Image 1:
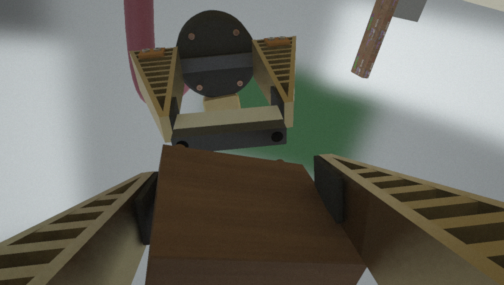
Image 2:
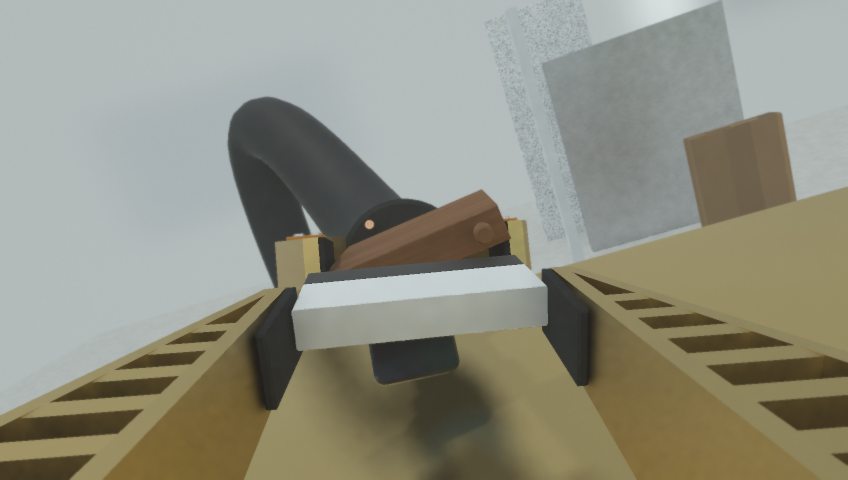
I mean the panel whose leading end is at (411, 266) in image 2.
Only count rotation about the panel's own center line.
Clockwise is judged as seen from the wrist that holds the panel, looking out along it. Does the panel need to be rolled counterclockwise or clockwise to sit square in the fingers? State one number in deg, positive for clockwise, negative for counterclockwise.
-19.6
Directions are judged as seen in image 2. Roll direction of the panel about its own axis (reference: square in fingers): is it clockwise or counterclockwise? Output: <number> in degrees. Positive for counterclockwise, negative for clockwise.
19.6
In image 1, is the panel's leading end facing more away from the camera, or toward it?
away
